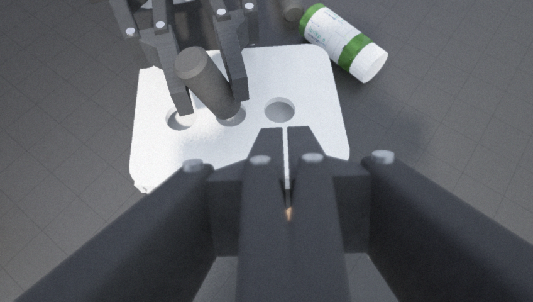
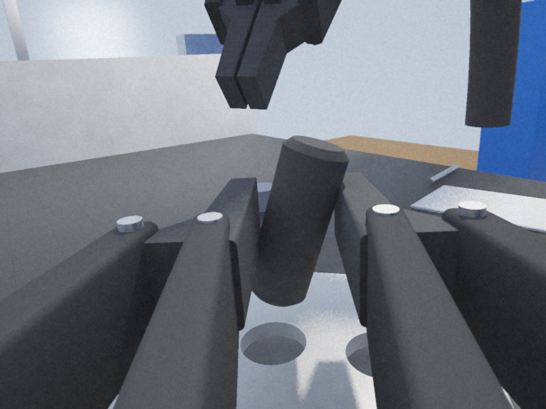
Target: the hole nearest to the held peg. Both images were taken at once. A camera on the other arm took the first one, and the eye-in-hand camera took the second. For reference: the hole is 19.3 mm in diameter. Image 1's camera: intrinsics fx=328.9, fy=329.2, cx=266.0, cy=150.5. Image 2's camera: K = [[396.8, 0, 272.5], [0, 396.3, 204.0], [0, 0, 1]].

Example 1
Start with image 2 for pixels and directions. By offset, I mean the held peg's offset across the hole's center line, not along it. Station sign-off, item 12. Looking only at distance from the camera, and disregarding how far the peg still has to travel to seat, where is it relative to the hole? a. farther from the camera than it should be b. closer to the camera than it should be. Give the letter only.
a
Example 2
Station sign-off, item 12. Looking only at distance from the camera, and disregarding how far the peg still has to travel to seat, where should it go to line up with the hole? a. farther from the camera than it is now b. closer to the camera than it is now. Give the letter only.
b
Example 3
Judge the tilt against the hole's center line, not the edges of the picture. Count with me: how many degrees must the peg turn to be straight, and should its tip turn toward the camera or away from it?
2.1 degrees, toward the camera.
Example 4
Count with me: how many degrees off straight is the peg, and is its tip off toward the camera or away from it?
2.1 degrees, away from the camera.
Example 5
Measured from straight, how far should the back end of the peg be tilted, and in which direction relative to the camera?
2.1°, away from the camera
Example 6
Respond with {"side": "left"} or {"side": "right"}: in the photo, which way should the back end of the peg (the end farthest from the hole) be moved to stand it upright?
{"side": "left"}
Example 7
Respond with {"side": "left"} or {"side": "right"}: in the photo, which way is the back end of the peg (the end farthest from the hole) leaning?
{"side": "right"}
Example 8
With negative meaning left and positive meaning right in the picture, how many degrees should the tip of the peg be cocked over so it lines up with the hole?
17.2°
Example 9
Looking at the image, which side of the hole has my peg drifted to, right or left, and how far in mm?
Right, 1.6 mm
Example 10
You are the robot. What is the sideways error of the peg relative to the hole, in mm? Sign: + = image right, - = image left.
+1.6 mm
